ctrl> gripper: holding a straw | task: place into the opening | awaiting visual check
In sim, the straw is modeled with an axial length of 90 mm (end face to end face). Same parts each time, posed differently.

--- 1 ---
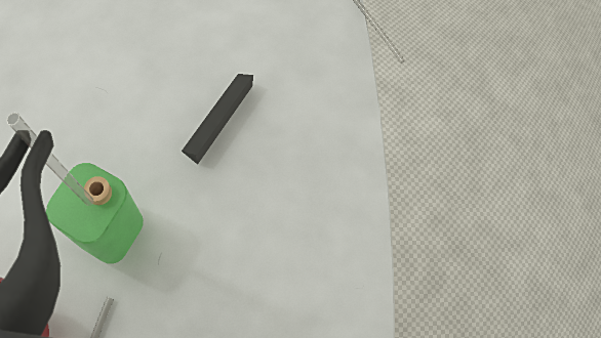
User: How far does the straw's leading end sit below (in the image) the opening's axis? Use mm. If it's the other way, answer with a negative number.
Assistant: 11
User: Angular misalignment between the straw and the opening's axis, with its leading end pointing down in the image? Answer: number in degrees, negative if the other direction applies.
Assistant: -1
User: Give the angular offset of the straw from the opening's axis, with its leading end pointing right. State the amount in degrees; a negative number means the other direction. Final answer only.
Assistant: 3
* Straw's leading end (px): (89, 201)
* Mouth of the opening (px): (96, 188)

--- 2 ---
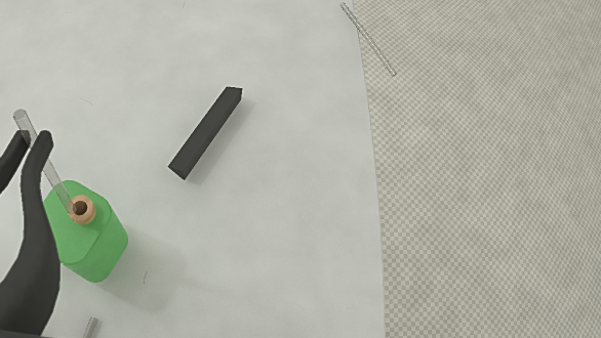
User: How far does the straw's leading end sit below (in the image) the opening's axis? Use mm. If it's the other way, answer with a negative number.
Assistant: 3
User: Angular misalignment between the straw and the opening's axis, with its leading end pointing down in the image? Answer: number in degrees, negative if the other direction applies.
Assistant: 3
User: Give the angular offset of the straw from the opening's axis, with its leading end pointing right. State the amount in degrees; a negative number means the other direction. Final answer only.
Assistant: -3
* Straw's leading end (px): (71, 210)
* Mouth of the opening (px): (79, 207)

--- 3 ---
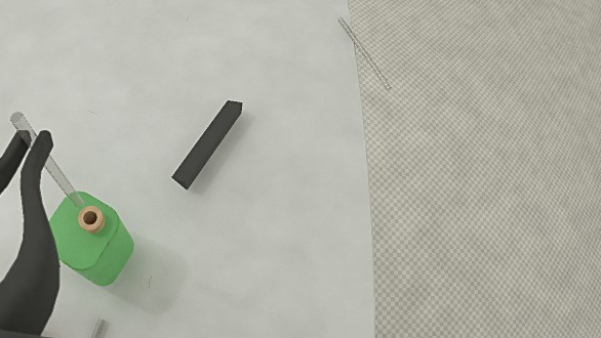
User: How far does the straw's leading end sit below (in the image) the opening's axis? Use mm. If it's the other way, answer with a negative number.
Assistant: 0
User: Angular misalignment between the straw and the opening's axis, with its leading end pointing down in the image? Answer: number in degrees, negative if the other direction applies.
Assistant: 0
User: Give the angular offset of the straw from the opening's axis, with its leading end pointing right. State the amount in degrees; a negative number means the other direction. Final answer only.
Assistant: 0
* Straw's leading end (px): (79, 203)
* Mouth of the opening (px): (90, 217)

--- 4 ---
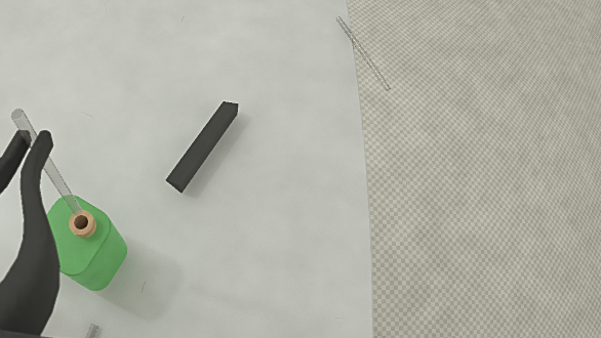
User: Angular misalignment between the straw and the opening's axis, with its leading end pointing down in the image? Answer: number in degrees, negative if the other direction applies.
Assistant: 4
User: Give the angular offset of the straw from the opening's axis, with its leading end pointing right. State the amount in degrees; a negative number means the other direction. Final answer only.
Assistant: 0
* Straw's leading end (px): (77, 211)
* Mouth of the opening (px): (81, 222)

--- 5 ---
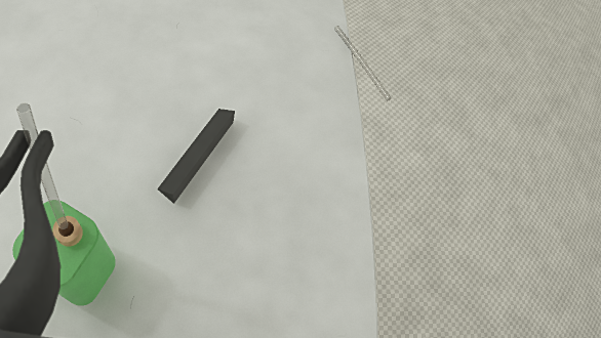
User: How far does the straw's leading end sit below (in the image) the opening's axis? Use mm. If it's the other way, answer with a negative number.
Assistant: -1
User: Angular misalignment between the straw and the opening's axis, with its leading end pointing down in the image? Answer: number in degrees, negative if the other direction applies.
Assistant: 8
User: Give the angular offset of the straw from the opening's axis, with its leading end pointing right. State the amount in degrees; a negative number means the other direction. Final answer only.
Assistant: -4
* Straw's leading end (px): (63, 224)
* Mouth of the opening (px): (66, 228)

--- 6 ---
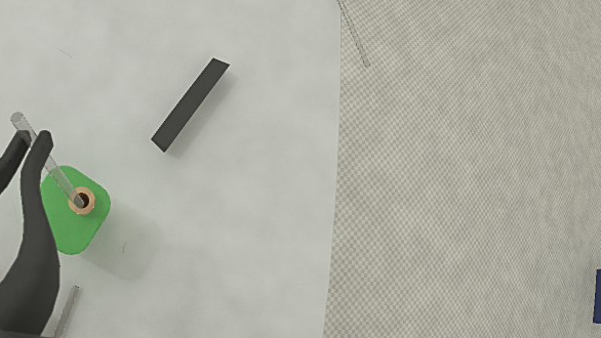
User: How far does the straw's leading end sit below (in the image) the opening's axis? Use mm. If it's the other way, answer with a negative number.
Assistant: 2
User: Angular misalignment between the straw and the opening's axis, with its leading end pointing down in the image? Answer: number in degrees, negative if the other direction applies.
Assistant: 16
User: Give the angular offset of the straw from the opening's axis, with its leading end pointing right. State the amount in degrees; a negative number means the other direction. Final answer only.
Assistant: 14
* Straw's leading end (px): (79, 203)
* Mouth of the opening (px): (81, 200)

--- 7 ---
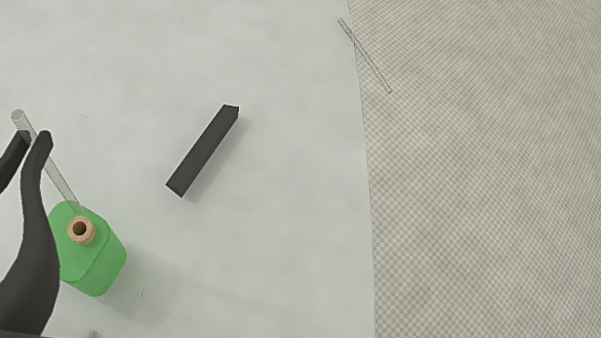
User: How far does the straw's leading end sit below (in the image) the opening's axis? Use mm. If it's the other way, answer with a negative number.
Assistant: -5
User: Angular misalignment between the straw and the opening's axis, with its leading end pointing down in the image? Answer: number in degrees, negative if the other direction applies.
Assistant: 3
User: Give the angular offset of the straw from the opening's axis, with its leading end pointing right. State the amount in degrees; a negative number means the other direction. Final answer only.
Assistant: 0
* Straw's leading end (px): (78, 210)
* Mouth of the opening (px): (79, 228)
